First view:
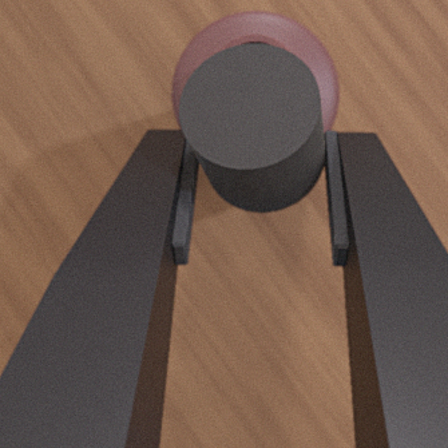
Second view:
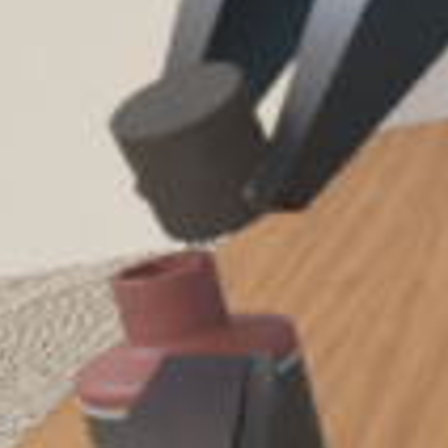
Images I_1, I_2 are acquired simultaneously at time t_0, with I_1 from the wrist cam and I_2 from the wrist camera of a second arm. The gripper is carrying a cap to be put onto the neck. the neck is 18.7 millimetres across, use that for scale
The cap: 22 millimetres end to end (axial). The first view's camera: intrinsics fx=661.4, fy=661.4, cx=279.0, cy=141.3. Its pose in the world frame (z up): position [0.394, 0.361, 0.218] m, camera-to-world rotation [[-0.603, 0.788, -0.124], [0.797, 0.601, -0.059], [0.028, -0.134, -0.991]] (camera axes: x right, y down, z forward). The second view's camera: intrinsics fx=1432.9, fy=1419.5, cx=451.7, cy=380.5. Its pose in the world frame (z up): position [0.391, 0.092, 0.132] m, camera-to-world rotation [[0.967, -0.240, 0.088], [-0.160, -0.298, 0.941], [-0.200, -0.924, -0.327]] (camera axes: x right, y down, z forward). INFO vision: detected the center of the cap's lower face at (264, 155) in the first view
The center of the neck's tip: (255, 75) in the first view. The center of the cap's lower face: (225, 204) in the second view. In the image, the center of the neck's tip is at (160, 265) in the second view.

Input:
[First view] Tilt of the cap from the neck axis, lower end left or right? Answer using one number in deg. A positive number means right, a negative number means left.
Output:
7

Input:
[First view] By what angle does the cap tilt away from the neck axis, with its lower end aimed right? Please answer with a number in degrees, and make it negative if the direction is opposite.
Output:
7

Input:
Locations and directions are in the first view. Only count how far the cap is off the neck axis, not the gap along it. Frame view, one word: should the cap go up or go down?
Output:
up

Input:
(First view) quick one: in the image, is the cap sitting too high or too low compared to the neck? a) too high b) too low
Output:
b

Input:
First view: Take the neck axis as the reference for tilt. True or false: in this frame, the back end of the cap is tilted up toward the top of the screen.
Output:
True

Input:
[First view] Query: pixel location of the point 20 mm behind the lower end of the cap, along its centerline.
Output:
(250, 109)

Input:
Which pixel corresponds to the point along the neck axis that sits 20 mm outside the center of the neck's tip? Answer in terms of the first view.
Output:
(254, 50)

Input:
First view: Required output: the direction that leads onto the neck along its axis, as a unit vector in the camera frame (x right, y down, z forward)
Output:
[-0.03, 0.13, 0.99]

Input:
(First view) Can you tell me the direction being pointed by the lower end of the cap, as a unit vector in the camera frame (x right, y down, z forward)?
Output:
[0.10, 0.43, 0.90]

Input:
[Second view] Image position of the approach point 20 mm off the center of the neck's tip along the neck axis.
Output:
(128, 154)

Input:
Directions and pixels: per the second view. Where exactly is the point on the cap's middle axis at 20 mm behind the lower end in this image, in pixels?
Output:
(179, 110)

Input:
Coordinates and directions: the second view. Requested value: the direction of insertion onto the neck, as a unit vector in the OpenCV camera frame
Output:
[0.20, 0.92, 0.33]

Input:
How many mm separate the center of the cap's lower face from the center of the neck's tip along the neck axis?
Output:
5.7 mm

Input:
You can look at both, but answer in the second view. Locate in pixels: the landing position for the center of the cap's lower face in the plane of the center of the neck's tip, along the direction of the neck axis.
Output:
(232, 234)

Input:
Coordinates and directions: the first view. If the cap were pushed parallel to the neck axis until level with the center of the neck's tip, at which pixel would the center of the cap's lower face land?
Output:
(264, 158)

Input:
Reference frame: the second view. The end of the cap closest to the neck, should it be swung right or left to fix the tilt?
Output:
It should be swung left.

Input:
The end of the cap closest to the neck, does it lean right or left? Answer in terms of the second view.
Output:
It leans right.
